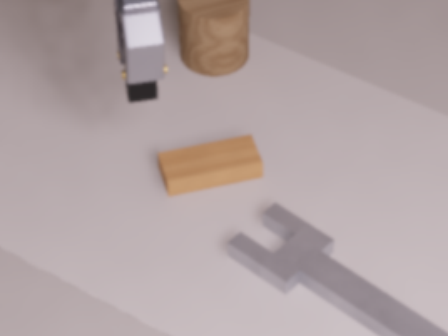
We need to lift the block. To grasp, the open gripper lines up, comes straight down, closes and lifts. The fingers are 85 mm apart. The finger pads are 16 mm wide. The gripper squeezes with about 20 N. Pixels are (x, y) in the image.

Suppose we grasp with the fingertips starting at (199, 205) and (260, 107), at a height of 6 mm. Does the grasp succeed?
Yes.
